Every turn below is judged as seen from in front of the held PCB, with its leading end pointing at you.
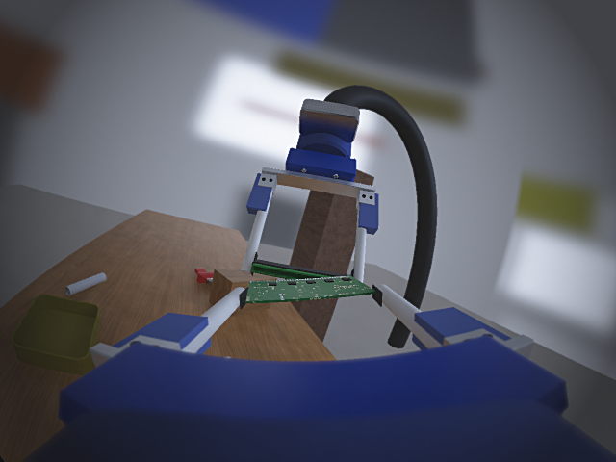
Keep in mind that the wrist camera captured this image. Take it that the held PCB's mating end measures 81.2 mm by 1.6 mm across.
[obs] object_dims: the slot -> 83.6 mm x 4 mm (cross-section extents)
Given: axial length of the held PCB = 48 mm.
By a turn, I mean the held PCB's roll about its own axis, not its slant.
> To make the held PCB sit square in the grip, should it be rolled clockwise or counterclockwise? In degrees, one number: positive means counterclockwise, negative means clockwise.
0
